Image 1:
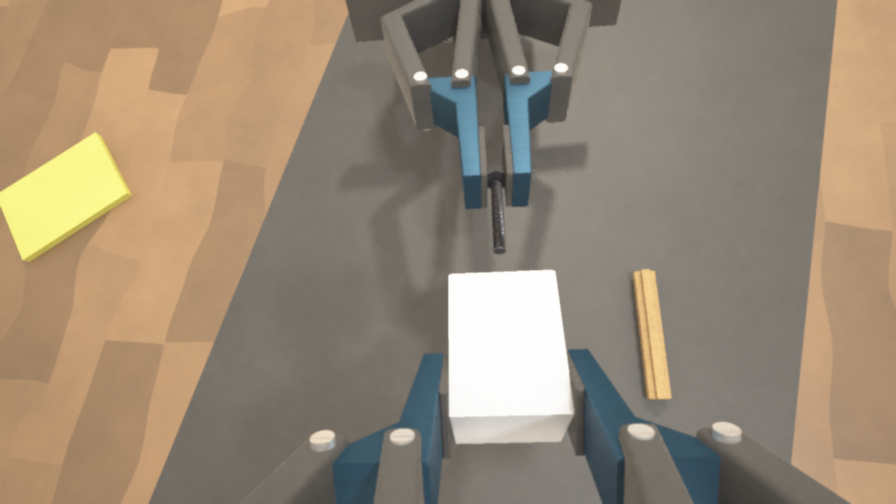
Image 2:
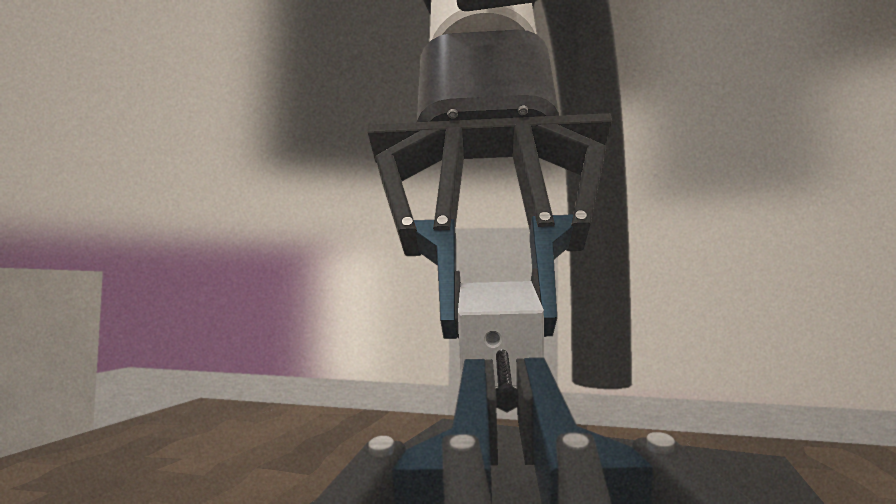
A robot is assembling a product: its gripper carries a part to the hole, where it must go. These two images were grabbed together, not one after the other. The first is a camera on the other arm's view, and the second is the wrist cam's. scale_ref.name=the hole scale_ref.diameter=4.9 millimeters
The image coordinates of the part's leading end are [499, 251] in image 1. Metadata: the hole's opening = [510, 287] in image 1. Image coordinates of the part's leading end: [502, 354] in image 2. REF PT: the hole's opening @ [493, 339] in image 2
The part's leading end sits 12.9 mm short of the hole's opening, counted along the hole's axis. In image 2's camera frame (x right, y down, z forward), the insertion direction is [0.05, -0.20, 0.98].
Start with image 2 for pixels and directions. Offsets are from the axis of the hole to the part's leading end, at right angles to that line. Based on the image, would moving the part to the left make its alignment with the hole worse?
No

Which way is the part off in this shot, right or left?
It's off to the right.

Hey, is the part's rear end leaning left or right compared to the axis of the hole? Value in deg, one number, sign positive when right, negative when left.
-1

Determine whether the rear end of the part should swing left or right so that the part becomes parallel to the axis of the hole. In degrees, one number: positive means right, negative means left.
1

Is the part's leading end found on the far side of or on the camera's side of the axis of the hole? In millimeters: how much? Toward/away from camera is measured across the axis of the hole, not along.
Far side, 0.5 mm

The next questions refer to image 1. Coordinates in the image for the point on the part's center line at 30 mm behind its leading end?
[495, 177]

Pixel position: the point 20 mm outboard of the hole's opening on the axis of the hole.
[506, 231]

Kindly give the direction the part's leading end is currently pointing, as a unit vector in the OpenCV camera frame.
[-0.01, 0.84, -0.55]

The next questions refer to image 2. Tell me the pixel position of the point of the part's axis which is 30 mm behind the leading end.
[506, 400]

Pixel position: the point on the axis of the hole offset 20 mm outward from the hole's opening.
[495, 363]

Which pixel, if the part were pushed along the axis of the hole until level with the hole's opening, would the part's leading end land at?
[500, 339]

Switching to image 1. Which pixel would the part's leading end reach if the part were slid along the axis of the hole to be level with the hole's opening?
[502, 288]
